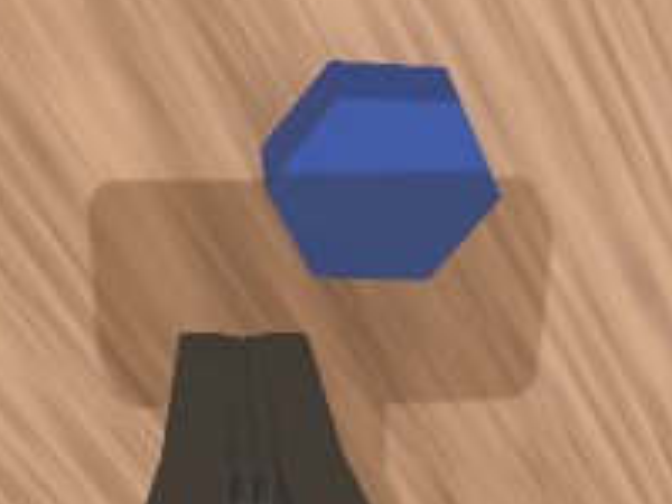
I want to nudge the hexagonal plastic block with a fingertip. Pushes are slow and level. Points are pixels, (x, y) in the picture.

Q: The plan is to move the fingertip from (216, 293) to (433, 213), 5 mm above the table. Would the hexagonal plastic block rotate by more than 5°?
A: Yes.
